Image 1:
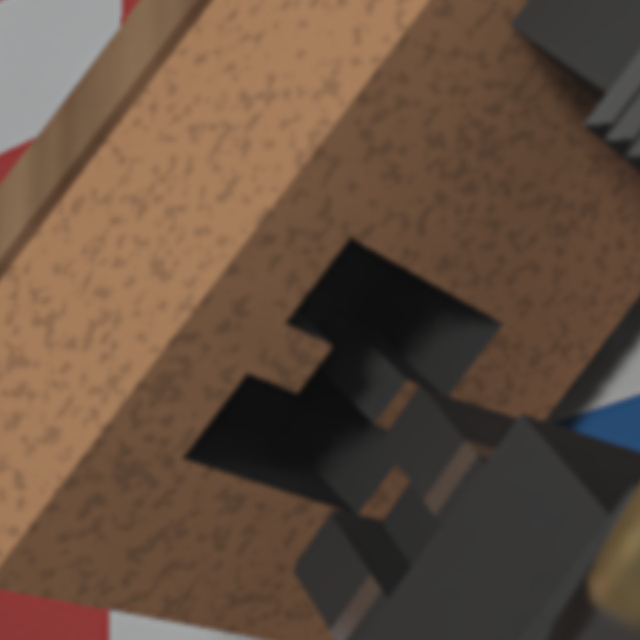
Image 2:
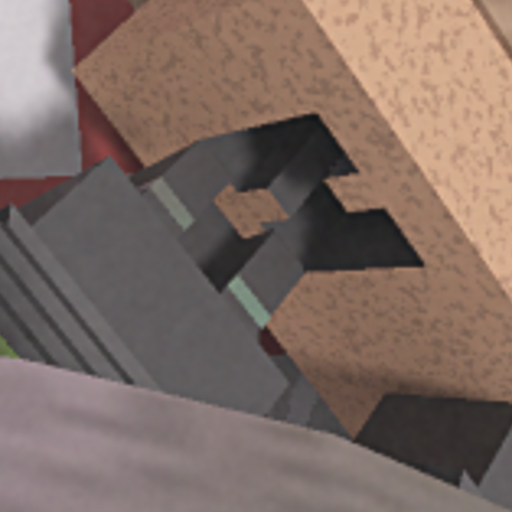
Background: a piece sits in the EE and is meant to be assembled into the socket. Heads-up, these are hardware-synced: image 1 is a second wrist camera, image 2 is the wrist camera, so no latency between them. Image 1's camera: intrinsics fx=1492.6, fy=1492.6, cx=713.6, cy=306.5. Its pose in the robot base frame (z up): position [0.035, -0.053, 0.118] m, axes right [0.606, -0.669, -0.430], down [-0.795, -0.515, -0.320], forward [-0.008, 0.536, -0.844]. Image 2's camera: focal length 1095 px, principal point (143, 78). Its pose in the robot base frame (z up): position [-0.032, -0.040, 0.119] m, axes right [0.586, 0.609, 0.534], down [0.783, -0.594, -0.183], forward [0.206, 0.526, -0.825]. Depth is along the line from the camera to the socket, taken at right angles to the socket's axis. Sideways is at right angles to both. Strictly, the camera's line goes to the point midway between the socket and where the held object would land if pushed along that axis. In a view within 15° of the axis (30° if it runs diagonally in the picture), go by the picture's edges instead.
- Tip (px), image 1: (435, 494)
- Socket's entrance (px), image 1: (354, 386)
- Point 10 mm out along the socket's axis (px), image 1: (428, 460)
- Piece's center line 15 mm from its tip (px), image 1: (532, 621)
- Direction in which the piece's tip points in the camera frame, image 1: [-0.58, -0.54, 0.61]
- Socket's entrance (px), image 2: (306, 199)
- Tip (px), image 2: (208, 222)
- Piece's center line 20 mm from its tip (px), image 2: (91, 347)
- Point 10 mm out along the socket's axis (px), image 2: (253, 264)
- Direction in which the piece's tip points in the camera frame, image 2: [0.60, -0.52, 0.61]
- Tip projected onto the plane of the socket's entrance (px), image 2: (243, 182)
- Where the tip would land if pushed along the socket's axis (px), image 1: (389, 446)

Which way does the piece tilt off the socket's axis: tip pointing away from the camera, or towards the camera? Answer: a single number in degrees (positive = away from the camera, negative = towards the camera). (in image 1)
+4

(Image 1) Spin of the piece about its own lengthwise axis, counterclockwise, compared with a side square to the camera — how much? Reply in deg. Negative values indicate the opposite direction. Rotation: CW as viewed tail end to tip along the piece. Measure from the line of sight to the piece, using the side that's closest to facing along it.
+27

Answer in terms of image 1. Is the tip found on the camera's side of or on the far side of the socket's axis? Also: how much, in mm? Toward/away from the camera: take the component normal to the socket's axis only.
Far side, 8.4 mm

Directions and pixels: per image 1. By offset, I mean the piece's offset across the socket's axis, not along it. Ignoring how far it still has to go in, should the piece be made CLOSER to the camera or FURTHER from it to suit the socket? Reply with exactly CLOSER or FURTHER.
CLOSER

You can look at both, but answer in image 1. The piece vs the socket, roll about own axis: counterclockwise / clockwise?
Counterclockwise

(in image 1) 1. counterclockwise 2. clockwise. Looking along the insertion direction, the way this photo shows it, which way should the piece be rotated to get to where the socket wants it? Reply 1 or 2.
2

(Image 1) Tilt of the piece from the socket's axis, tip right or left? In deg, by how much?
Right, 5°

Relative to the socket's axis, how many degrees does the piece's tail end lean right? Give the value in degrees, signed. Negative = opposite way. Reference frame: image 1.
-5

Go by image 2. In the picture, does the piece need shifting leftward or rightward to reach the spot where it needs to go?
It needs shifting rightward.

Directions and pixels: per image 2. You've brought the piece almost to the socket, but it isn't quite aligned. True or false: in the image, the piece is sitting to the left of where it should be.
True
